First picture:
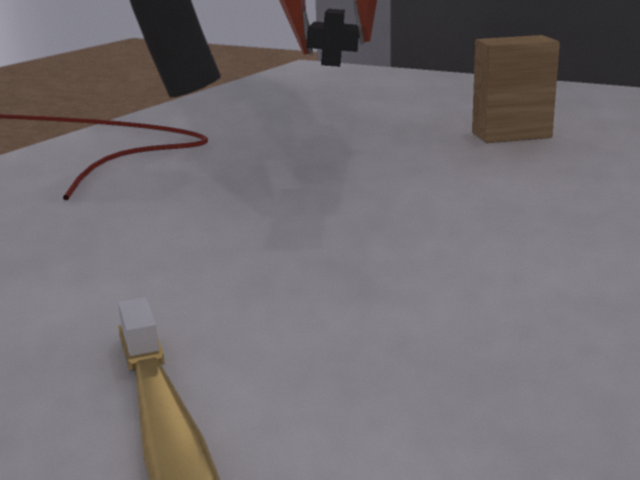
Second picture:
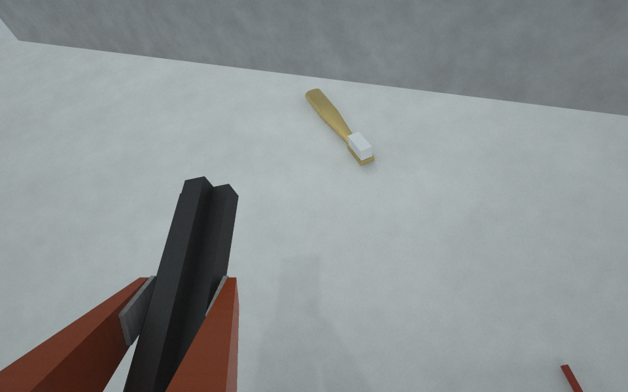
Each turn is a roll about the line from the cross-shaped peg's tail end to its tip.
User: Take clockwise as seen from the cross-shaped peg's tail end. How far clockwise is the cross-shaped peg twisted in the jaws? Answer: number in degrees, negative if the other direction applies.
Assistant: -15.6
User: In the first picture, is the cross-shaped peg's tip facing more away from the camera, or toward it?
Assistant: Toward
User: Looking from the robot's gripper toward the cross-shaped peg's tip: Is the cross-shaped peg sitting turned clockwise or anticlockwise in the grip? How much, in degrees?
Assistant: Anticlockwise, 15.6°
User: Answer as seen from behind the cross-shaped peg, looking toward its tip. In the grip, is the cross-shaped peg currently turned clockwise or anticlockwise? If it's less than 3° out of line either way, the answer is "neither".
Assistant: Anticlockwise
